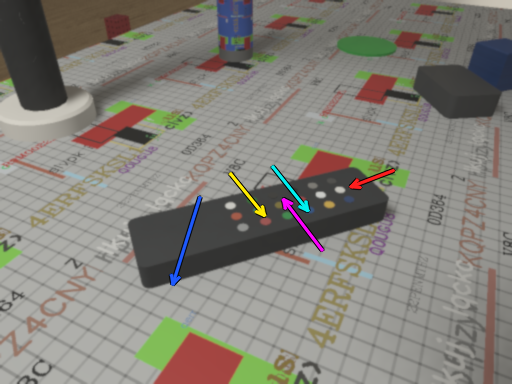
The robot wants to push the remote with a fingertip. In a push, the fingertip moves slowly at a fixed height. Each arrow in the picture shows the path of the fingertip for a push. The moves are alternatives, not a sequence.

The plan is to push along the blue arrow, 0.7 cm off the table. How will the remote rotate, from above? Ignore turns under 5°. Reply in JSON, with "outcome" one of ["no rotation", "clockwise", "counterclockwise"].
{"outcome": "counterclockwise"}

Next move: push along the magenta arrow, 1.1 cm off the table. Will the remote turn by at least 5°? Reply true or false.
true
